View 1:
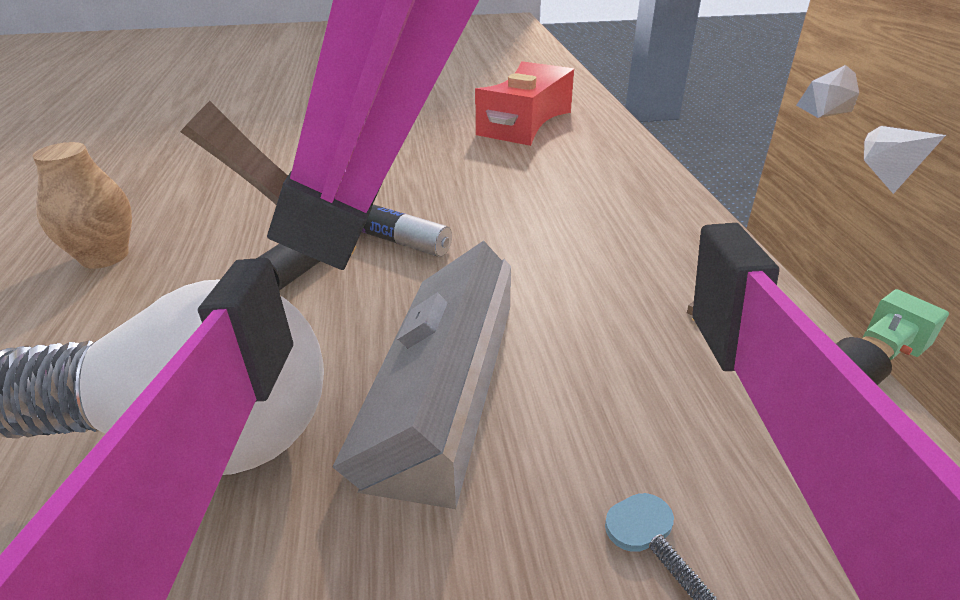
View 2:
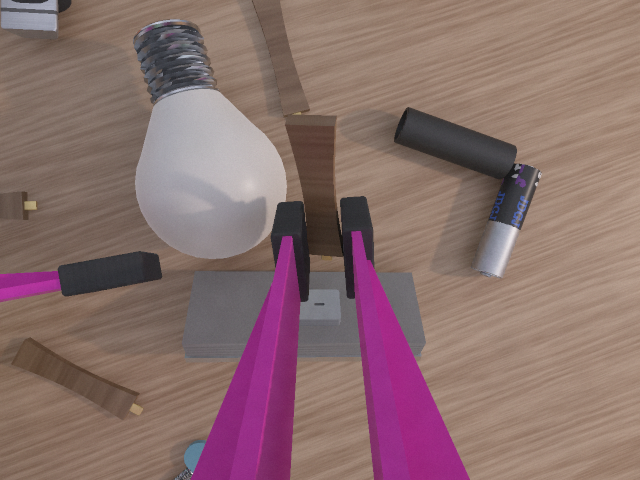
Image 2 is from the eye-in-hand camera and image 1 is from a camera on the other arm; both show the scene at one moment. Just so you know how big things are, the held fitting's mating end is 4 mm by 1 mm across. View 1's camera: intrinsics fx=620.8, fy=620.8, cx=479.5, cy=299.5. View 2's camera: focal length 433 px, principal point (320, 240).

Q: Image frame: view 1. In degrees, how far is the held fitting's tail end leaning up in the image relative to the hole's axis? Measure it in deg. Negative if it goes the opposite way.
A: -4
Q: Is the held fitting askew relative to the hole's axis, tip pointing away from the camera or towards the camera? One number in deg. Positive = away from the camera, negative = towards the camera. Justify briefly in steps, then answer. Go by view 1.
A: If it were straight, the held fitting would be seen about 82° from end-on
It's seen about 75° from end-on
Its tail end leans 82 - 75 = 7° towards the camera, so its tip points away from the camera
Answer: 7
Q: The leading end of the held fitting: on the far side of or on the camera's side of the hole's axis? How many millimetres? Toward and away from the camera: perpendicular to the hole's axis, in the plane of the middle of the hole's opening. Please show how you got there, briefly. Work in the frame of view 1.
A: View 1: tip at (353, 251), hole at (417, 315)
View 2: tip at (326, 259), hole at (319, 304)
Let g be the gap along the axis, d the offset away from view 1's camera, and s the offset downward in view 1
s ≈ -0.4 mm
In view 1 it looks 28.5 mm out along the axis: 0.96 g + 0.29 d = 28.5
In view 2 it looks 0.9 mm across the axis (right is positive): 0.7 d - 0.72 s = 0.9
Solving: g = 29.4 mm, d = 0.9 mm
Answer: 0.9 mm to the far side
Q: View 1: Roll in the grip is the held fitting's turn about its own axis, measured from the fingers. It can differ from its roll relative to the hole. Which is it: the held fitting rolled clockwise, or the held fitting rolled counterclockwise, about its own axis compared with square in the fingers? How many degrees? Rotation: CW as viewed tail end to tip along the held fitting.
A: 10° clockwise
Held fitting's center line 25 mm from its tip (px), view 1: (290, 197)
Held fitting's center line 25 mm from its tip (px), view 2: (321, 211)
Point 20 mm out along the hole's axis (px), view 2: (322, 275)
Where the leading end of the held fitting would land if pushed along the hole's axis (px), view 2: (321, 303)
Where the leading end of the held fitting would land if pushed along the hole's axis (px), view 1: (417, 314)
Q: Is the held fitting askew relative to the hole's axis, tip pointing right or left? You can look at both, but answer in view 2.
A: Right
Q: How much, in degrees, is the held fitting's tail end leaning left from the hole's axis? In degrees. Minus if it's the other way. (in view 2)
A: 8
